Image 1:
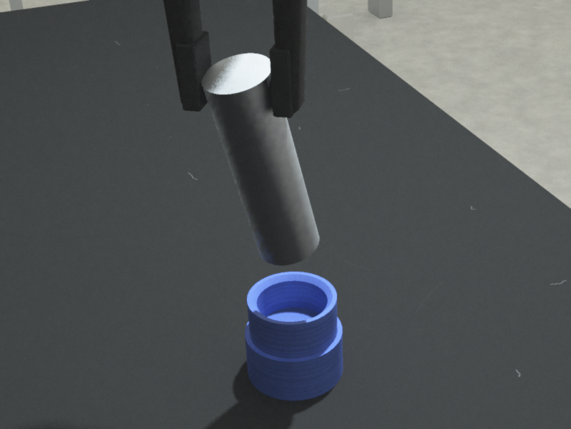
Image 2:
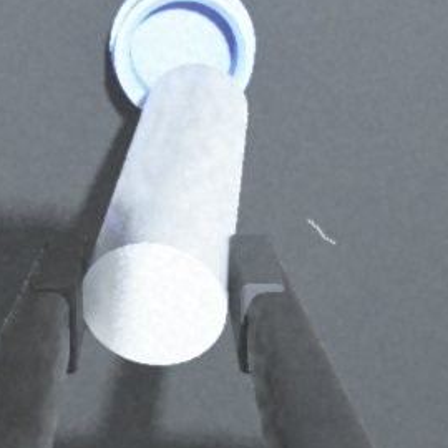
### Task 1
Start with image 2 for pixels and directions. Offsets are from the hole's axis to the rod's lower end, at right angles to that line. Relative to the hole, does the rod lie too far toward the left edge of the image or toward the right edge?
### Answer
It lies too far toward the right edge.

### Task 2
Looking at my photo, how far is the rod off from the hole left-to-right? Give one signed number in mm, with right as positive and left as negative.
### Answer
+2.1 mm

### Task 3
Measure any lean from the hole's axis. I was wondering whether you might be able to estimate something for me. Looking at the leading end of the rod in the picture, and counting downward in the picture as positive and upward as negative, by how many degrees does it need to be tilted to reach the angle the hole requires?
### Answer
+12°

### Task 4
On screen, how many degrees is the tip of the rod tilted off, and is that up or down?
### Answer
12°, up

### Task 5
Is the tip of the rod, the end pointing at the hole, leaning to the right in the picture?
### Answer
Yes

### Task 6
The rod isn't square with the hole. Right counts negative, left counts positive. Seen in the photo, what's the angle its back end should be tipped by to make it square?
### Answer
-7°

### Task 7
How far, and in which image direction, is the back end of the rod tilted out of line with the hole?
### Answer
7° to the left

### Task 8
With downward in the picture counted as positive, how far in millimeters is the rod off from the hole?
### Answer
+7.8 mm
